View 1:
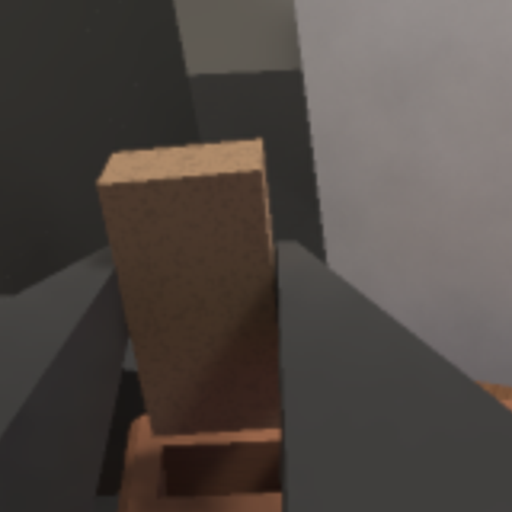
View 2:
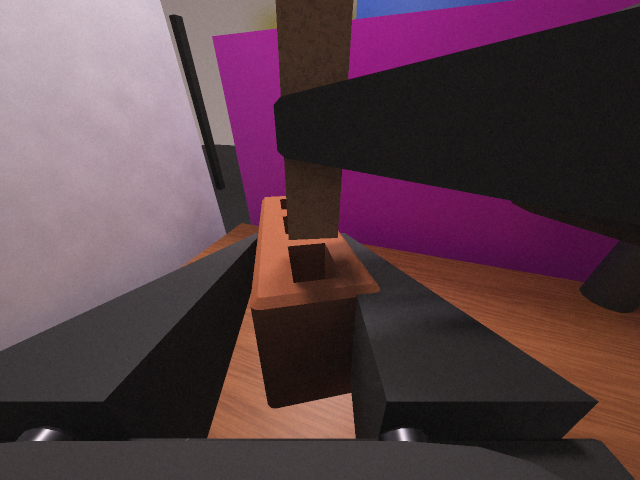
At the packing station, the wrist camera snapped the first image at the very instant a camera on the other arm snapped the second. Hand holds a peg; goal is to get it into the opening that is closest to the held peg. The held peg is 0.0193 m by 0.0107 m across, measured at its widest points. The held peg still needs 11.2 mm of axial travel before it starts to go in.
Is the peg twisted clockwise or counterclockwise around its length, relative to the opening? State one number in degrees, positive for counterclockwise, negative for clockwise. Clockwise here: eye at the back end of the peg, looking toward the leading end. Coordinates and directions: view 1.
-3

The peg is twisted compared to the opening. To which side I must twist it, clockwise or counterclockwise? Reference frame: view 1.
Counterclockwise
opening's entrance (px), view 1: (225, 467)
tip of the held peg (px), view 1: (222, 408)
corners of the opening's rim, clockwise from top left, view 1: (161, 445), (287, 439), (294, 492), (156, 498)
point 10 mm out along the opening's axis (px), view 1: (222, 416)
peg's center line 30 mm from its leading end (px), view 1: (193, 223)
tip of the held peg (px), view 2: (309, 221)
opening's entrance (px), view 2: (311, 259)
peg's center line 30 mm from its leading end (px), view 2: (308, 74)
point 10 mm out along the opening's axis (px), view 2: (310, 225)
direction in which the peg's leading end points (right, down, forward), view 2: [-0.02, 0.86, 0.50]
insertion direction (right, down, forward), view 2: [0.01, 0.90, 0.43]
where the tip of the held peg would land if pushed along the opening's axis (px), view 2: (310, 260)
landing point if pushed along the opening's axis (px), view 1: (224, 466)

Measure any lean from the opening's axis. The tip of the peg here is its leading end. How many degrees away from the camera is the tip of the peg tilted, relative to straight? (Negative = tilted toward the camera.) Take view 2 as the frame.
5°

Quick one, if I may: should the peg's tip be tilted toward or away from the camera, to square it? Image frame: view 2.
Toward

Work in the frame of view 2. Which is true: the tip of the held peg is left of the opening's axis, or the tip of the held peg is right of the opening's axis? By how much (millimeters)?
left, 0.3 mm
